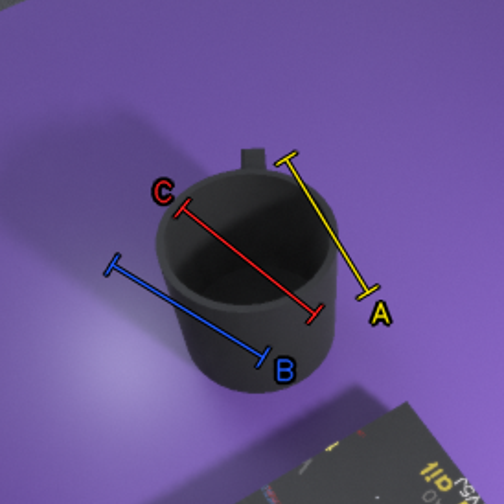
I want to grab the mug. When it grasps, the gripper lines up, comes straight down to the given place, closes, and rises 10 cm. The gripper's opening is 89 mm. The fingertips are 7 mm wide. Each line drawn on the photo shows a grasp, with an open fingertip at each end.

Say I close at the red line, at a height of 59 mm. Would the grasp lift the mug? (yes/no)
yes
